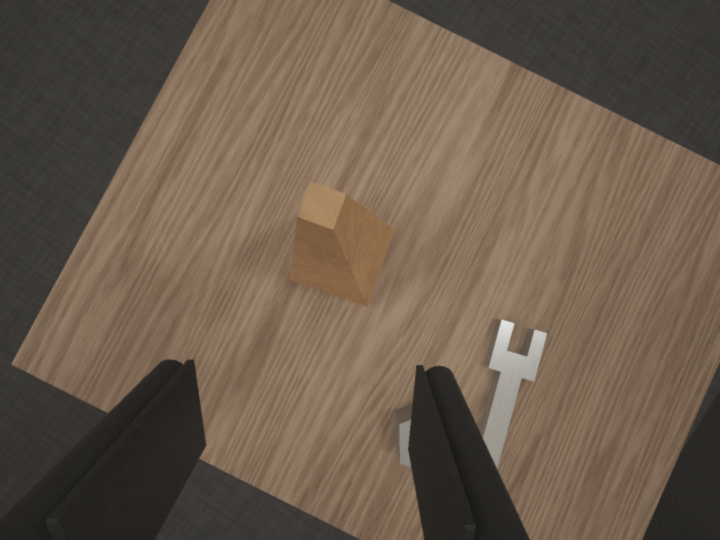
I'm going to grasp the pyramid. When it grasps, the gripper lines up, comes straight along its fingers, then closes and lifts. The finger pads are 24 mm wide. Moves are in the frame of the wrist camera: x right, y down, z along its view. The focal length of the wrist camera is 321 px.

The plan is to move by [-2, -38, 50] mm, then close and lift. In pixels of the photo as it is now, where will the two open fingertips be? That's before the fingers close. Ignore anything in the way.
[261, 249] and [386, 253]

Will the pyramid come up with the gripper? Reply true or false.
true

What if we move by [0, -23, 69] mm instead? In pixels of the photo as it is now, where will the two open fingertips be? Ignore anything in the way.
[278, 287] and [386, 290]
